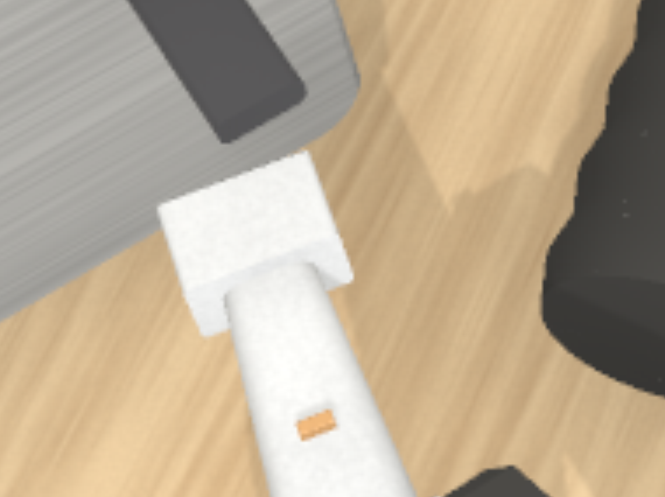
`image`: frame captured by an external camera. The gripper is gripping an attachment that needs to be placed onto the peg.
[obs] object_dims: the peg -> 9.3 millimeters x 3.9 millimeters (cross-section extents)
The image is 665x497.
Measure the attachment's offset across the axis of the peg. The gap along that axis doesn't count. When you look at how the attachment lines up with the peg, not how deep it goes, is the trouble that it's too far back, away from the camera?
Yes
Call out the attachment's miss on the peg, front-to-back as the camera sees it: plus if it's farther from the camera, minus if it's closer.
+8.5 mm
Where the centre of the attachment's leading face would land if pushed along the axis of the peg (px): [233, 187]
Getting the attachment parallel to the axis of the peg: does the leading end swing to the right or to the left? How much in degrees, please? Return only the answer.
Left, 12°
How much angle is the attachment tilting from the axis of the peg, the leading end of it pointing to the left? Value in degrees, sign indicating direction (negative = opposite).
-12
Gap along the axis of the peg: 1.6 mm
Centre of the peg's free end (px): [262, 112]
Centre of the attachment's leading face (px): [241, 199]
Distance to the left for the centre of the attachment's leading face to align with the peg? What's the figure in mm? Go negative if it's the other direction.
-6.1
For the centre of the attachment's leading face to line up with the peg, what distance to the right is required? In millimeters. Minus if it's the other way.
+6.1
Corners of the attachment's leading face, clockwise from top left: [154, 203], [307, 146], [324, 195], [176, 252]
